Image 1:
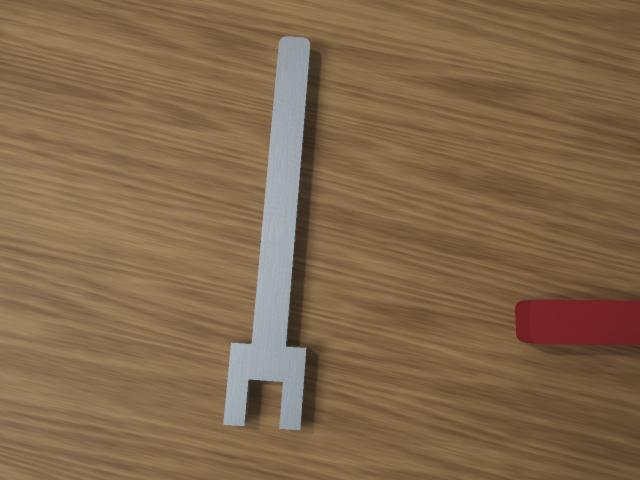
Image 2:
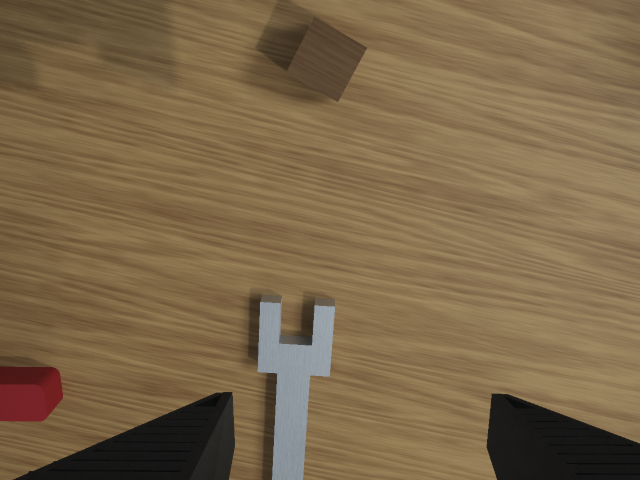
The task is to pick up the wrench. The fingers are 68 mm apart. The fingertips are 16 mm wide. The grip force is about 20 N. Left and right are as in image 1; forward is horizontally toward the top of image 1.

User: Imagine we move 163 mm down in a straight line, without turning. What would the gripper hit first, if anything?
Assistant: Nothing
